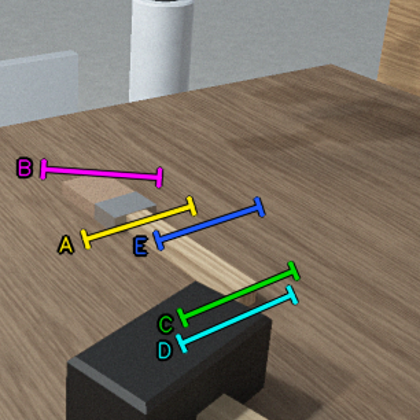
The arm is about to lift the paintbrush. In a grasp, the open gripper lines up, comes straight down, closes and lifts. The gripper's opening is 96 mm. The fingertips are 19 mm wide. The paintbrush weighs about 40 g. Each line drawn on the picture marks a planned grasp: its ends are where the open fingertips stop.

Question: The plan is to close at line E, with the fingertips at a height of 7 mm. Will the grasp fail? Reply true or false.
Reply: true
